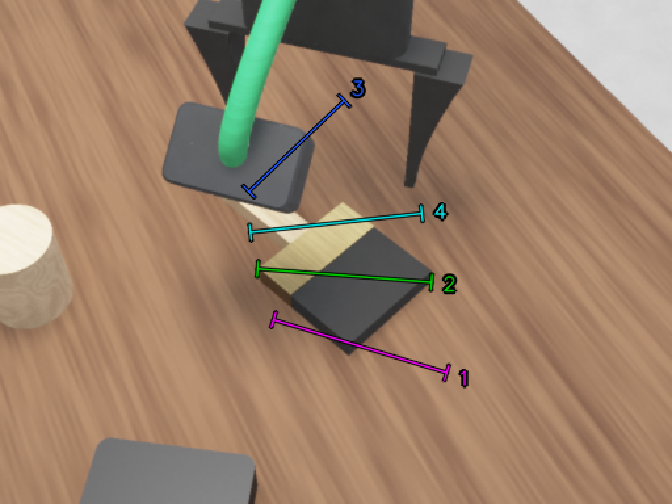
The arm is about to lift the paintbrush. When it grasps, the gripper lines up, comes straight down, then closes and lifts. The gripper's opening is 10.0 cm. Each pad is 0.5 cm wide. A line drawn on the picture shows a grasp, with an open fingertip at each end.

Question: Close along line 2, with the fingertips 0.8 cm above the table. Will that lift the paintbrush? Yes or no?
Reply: Yes
